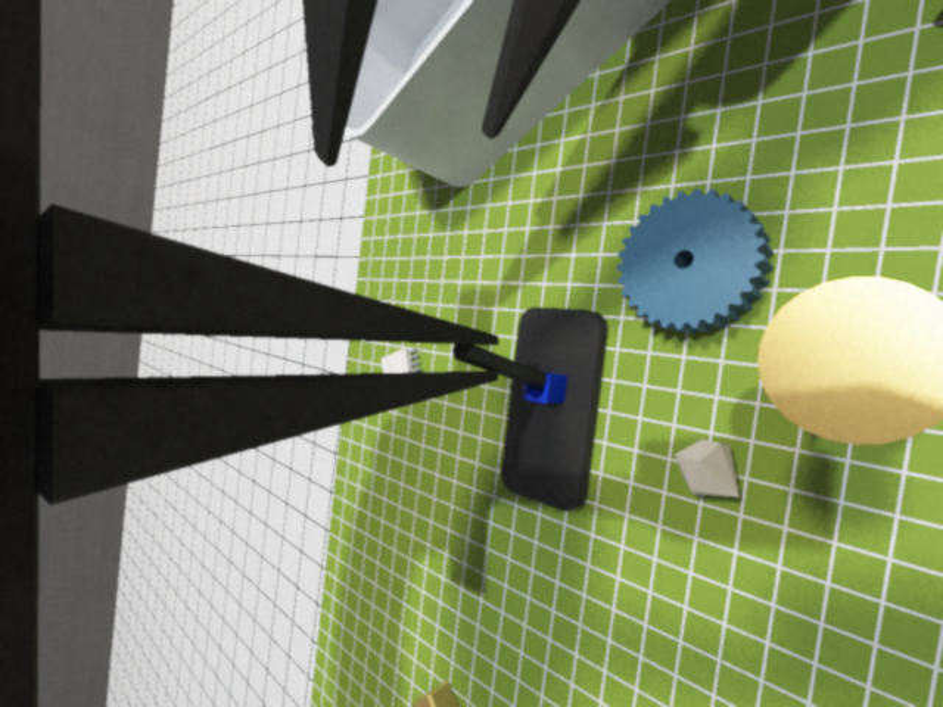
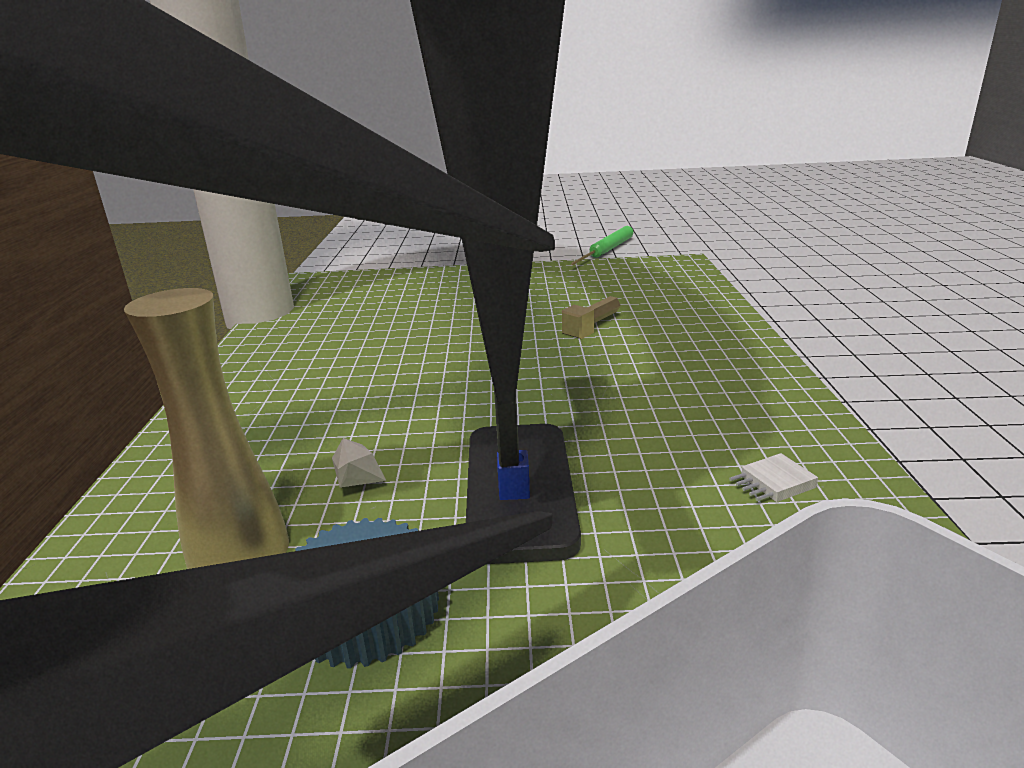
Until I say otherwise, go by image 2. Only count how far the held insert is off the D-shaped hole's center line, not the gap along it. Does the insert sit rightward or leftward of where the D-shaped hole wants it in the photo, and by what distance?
Leftward, 1.3 mm
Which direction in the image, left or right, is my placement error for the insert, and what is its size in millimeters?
Left, 1.3 mm
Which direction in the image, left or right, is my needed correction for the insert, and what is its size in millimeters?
Right, 1.3 mm
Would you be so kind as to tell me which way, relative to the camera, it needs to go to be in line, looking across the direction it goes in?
Away from the camera
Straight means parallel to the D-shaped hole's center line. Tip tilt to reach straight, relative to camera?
10° toward the camera.
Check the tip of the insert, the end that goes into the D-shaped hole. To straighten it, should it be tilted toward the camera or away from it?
Toward the camera
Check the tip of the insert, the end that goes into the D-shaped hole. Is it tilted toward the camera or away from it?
Away from it
